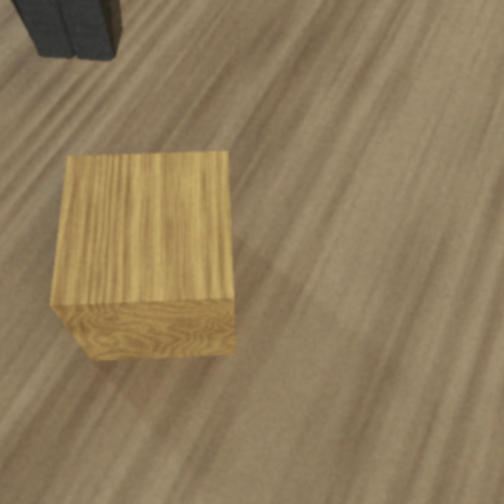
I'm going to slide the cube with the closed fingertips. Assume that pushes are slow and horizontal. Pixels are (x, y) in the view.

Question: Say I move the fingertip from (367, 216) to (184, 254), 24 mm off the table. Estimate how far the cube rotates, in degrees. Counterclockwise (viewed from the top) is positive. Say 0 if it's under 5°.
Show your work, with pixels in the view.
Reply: In the view, it goes mostly left.
The center of mass is at (156, 261).
The push's line passes through the center of mass.
Pushing left, through the center of mass, slides it with almost no turn.
Answer: 0
